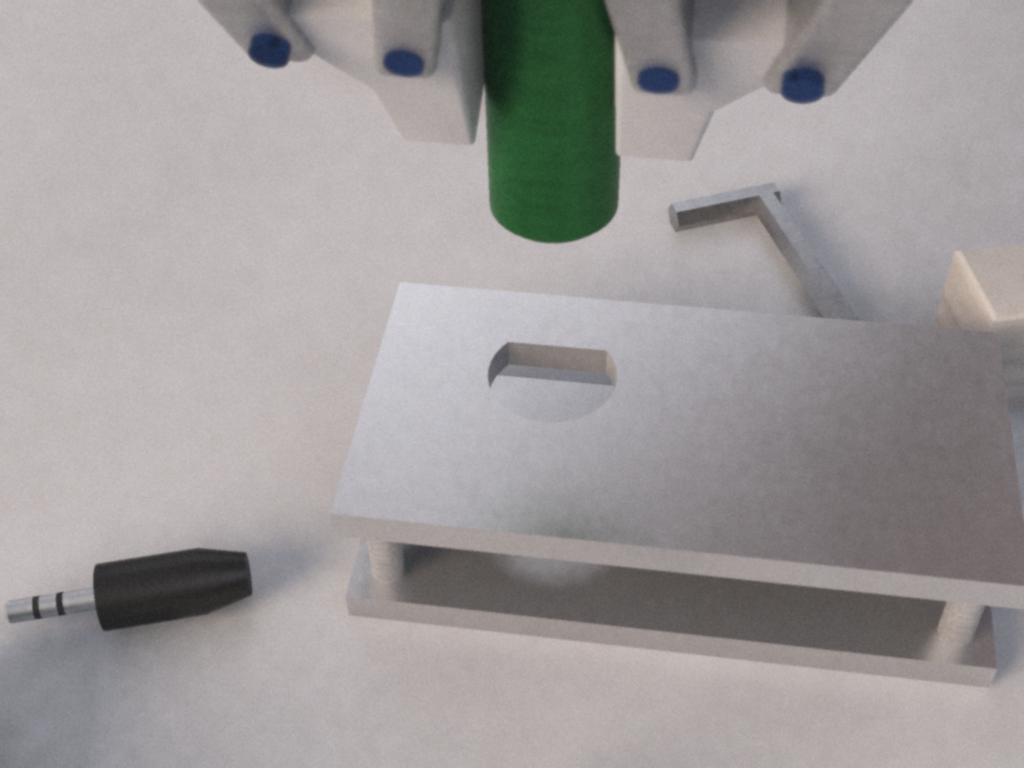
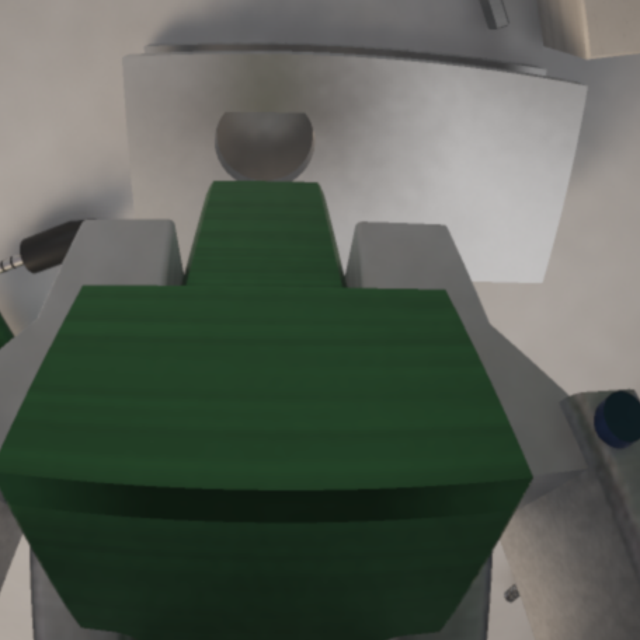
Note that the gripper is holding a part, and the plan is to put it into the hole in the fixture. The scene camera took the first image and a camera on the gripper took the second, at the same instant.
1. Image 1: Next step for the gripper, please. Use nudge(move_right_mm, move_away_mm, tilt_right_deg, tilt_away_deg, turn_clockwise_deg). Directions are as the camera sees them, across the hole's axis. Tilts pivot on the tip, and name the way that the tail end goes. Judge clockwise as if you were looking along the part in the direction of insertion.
nudge(-0.2, 0.8, 0, 0, 0)
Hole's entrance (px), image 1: (552, 374)
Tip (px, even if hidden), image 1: (553, 207)
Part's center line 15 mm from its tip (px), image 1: (554, 115)
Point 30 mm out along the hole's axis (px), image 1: (552, 222)
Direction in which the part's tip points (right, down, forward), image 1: [0.02, 0.69, 0.72]
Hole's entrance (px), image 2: (264, 142)
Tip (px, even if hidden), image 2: (265, 210)
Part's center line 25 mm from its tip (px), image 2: (264, 306)
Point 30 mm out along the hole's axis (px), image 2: (263, 197)
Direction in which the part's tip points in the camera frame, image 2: [0.00, -0.54, 0.84]
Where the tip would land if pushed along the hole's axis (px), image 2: (266, 146)
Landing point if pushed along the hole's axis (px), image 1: (553, 378)
